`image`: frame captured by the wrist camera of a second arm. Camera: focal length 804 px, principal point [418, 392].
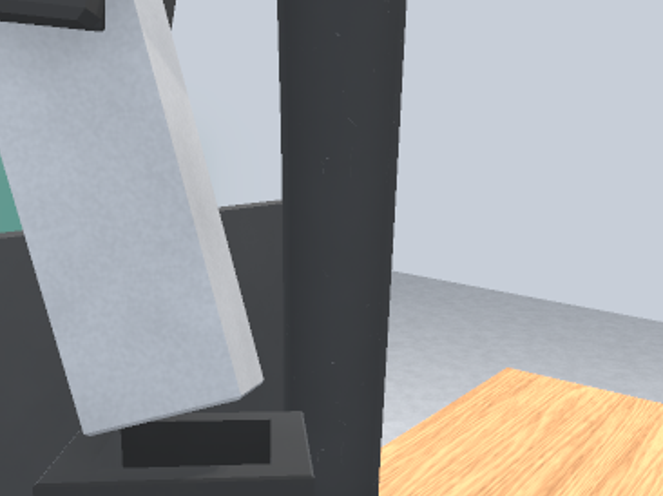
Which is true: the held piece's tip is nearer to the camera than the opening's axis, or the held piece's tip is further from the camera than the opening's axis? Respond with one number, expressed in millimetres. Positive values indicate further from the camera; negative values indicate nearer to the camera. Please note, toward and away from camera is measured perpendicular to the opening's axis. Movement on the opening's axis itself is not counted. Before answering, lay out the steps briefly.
Tip at [183, 407], opening at [190, 441]
Gap along the axis ≈ 4.8 mm
Pushed straight in, it lands at [184, 437]
Its miss has a component of 4.2 px further from the camera
Scale that way ≈ 1.79 px/mm
Offset = 4.2 / 1.79 = 2.3 mm
So: +2.3
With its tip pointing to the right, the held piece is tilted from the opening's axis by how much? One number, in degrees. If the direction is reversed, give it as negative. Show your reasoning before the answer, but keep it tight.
Tip at [183, 407]
50 mm back along its center line: [91, 82]
If it were straight, that would be at [169, 65]
The difference has a component of 82.2 px to the left
At about 7.35 px/mm, that's 82.2 / 7.35 = 11.2 mm
Its tail end leans asin(11.2 / 50) = 13° that way, so its tip points to the right
So: +13
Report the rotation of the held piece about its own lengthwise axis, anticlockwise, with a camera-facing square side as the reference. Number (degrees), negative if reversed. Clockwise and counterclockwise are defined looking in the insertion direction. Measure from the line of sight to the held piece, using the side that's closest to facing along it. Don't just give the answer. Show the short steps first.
Across its tip, its midline runs from [114, 424] to [251, 391]
Square to the camera, that would run from [111, 426] to [251, 389]
So it's rolled about 15° clockwise
So: -15
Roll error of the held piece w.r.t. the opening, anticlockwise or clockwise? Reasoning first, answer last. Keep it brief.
Across its tip, its midline runs from [114, 424] to [251, 391]
Matched to the opening, that would run from [112, 425] to [251, 390]
So it's rolled about 7° clockwise
So: clockwise
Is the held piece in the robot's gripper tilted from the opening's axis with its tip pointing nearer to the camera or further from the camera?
nearer
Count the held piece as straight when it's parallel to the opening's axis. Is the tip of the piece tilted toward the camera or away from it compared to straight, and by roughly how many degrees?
Toward the camera, 10°
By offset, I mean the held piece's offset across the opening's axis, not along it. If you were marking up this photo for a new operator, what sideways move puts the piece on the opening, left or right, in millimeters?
Right, 0.9 mm
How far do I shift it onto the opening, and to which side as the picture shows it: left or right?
0.9 mm to the right
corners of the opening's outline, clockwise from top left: [120, 422], [270, 419], [271, 463], [89, 469]
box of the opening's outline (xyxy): [89, 419, 271, 469]
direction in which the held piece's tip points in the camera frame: [0.23, 0.96, 0.12]
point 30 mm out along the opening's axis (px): [182, 244]
